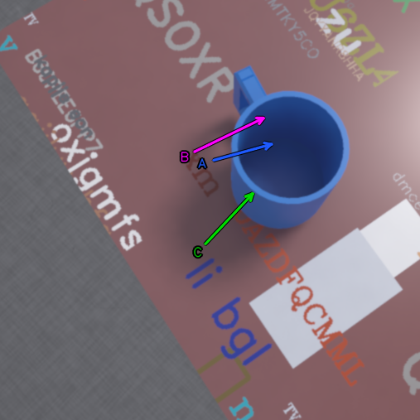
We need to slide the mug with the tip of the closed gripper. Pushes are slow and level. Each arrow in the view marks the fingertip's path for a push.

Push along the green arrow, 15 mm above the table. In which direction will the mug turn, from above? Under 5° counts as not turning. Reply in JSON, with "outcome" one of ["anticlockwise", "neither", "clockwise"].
{"outcome": "neither"}
